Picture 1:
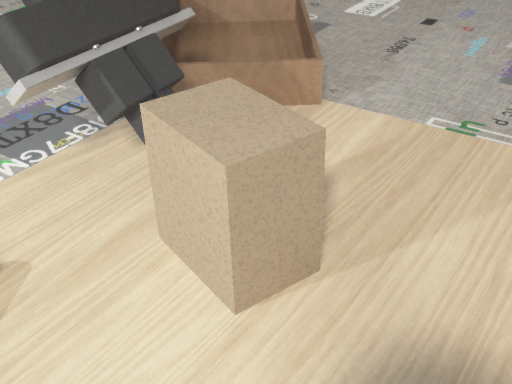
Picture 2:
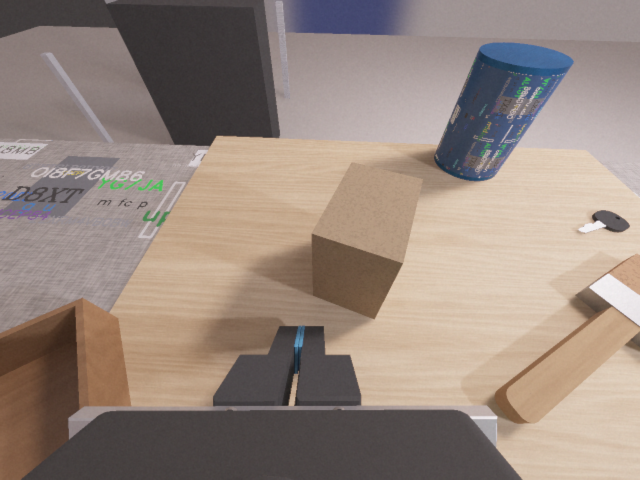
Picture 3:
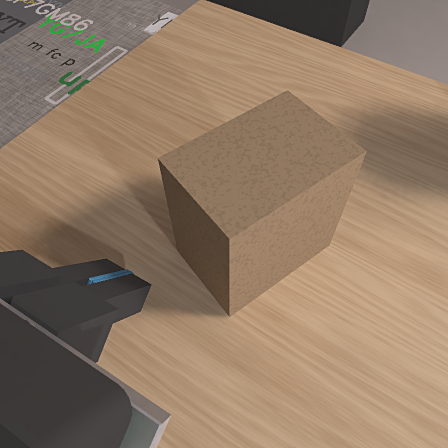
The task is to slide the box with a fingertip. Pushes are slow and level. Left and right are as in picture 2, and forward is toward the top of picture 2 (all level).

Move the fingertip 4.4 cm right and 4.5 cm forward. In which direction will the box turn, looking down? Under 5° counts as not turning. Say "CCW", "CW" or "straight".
CCW
